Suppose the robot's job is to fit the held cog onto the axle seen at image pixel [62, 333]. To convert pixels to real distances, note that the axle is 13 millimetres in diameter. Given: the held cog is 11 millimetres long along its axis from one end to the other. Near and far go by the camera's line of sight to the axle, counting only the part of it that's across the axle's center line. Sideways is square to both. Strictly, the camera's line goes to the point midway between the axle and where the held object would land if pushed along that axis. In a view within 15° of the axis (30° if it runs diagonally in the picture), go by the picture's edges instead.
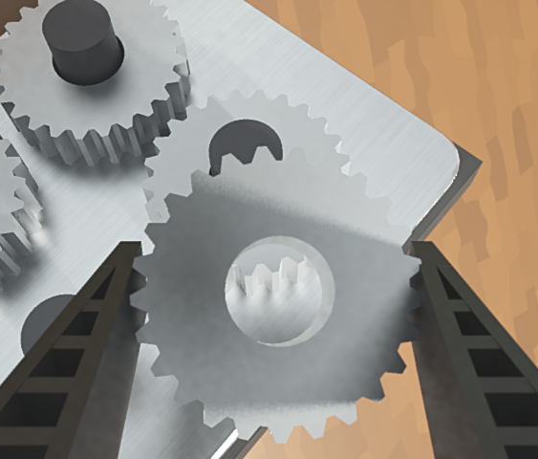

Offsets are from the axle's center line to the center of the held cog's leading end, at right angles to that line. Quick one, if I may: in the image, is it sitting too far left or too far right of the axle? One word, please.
right
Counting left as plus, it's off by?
-30.9 mm
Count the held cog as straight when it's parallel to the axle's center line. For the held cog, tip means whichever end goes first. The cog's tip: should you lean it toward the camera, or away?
toward
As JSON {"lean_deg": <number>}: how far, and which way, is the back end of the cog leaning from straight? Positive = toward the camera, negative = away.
{"lean_deg": 18}
